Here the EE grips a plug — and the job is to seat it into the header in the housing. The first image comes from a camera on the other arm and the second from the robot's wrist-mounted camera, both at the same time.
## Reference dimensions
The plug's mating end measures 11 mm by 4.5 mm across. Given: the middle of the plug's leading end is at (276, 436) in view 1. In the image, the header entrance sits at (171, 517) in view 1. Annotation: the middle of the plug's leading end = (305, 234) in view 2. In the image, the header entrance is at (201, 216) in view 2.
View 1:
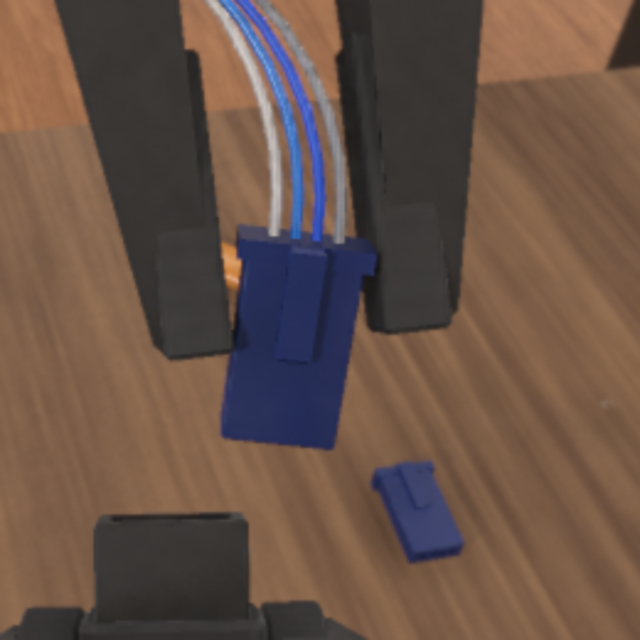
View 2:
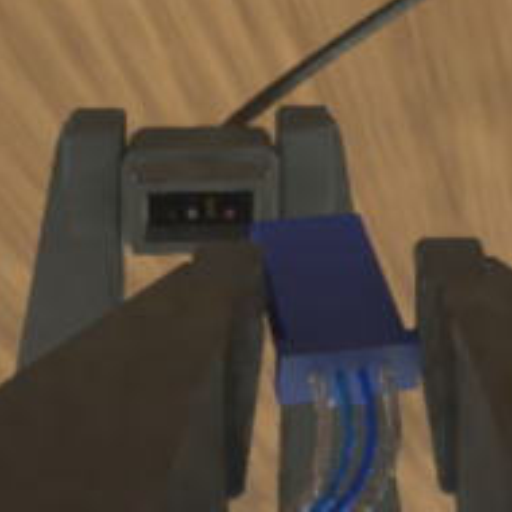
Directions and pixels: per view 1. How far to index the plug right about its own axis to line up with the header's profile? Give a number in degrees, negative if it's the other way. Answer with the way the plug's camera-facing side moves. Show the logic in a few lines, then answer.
Across its tip, its midline runs from (219, 429) to (332, 442)
Matched to the header, that would run from (219, 429) to (332, 442)
So it's rolled about 0°
So: 0
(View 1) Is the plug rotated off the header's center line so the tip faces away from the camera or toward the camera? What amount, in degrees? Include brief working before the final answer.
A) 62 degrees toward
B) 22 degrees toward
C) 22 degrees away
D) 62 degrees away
If it were straight, the plug would be seen about 87° from end-on
It's seen about 65° from end-on
Its rear end leans 87 - 65 = 22° toward the camera, so its tip points away from the camera
So: C
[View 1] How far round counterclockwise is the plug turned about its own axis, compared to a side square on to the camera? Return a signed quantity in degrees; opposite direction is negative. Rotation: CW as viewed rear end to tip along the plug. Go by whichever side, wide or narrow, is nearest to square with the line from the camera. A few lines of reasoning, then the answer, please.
Across its tip, its midline runs from (219, 429) to (332, 442)
Square to the camera, that would run from (220, 426) to (332, 445)
So it's rolled about 7° counterclockwise
So: 7
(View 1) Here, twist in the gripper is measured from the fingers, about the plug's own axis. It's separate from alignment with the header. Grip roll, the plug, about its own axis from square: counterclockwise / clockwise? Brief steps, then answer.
Across its tip, its midline runs from (219, 429) to (332, 442)
Square in the fingers, that would run from (220, 432) to (331, 440)
So it's rolled about 5° clockwise
So: clockwise
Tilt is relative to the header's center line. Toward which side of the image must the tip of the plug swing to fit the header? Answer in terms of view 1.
Right
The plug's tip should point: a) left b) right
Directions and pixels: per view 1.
b
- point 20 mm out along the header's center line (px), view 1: (168, 309)
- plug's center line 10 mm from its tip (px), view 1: (290, 339)
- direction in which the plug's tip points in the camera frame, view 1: [-0.12, 0.95, 0.30]
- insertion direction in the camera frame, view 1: [0.02, 1.00, -0.09]
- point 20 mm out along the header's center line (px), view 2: (201, 265)
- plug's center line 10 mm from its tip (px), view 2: (326, 298)
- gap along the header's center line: 7.6 mm
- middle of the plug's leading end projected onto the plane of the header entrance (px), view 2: (299, 217)
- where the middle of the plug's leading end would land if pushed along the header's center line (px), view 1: (277, 515)
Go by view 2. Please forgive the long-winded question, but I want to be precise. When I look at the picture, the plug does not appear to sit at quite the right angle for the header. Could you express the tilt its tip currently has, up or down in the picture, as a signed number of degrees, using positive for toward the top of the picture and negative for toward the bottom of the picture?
+23°
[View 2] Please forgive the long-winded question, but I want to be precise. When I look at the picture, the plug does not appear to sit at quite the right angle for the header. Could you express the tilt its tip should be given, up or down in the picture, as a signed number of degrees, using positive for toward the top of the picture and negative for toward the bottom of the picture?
-23°
